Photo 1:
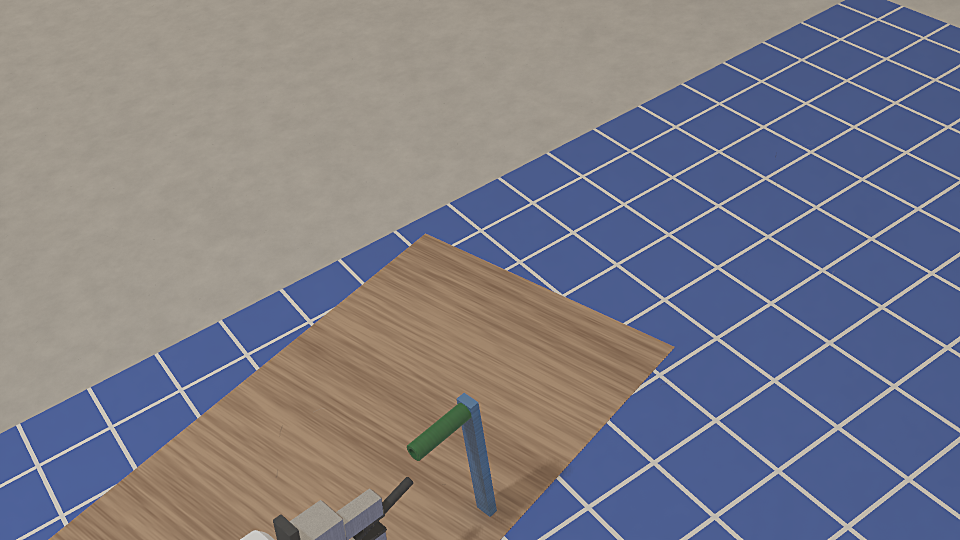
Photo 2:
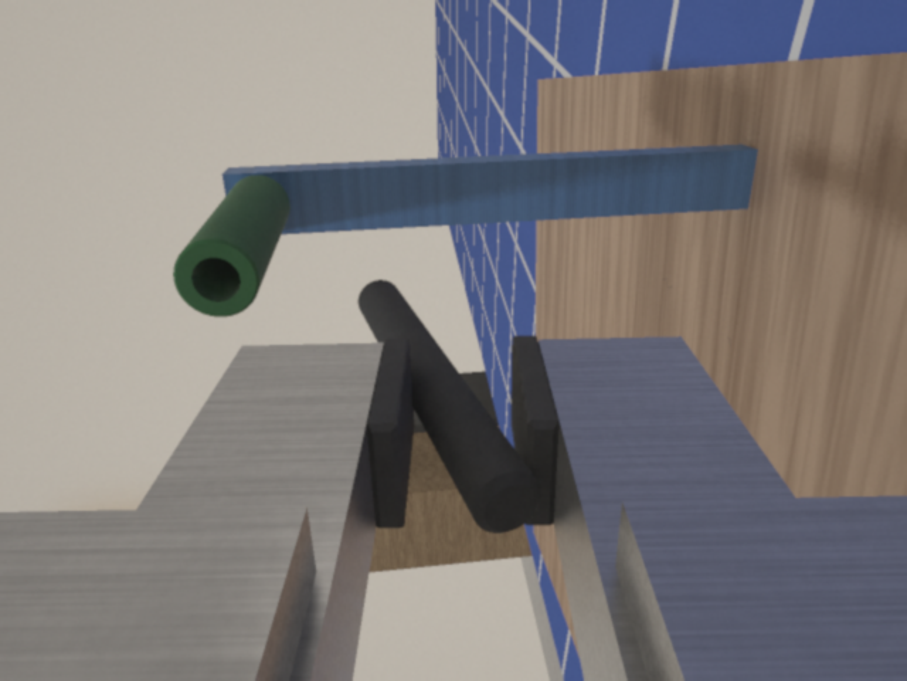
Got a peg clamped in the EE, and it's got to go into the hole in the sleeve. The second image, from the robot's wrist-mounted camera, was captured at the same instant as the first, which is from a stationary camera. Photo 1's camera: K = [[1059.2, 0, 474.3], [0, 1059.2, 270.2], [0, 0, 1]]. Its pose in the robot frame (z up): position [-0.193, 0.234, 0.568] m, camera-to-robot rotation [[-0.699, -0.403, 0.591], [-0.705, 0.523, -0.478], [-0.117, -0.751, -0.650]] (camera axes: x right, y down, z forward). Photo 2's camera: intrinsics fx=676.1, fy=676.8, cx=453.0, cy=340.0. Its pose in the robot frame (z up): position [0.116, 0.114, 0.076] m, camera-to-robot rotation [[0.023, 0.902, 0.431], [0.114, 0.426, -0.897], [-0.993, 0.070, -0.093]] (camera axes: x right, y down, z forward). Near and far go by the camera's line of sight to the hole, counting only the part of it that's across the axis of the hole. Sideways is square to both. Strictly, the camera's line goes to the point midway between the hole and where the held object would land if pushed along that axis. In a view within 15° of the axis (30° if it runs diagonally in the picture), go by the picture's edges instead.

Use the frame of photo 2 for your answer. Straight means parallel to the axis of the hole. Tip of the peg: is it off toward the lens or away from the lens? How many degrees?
Away from the lens, 4°

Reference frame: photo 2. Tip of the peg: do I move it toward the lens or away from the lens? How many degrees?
Toward the lens, 4°

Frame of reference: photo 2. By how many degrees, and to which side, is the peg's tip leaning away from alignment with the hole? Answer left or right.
11 degrees, left

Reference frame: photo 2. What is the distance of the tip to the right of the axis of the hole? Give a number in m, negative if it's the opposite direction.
+0.0213

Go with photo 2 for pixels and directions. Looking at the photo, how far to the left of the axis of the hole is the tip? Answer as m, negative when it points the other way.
-0.0213
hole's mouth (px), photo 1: [412, 453]
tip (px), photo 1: [410, 479]
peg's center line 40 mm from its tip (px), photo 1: [362, 530]
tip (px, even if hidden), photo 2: [378, 298]
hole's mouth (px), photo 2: [216, 280]
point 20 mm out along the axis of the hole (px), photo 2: [179, 342]
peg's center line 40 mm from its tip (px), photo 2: [482, 462]
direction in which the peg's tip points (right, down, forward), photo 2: [-0.32, -0.40, 0.86]
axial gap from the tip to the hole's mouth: 0.0042 m
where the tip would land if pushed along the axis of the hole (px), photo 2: [377, 287]
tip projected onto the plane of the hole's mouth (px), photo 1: [415, 475]

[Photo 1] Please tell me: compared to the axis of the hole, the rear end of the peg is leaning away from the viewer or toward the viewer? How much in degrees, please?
away, 10 degrees
